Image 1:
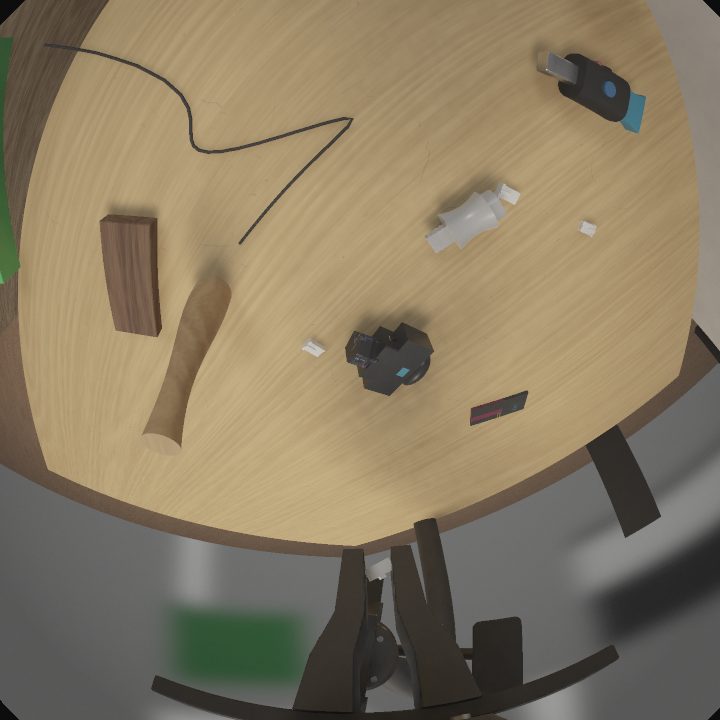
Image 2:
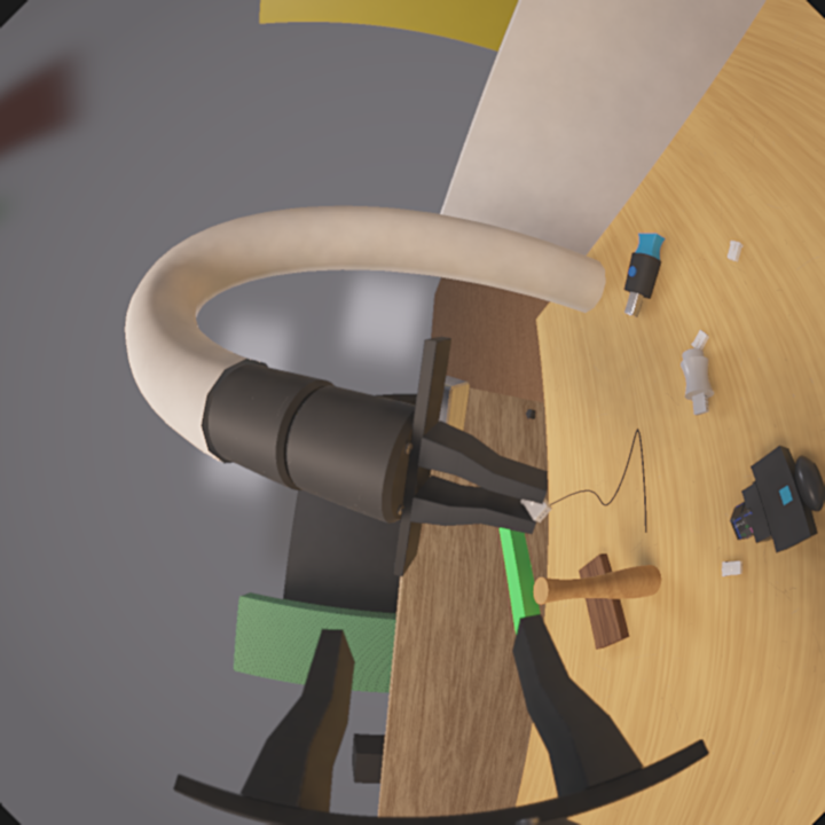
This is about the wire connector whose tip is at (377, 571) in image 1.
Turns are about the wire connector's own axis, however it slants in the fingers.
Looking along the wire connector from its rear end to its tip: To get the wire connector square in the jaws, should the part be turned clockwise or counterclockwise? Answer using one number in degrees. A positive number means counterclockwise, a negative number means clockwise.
-26
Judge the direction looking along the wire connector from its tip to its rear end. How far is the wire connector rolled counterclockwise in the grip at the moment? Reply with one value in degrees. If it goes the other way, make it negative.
-26
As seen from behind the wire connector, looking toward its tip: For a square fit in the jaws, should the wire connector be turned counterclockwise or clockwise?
clockwise
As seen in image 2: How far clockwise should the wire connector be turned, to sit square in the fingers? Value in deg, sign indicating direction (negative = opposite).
-26
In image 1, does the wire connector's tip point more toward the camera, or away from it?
away
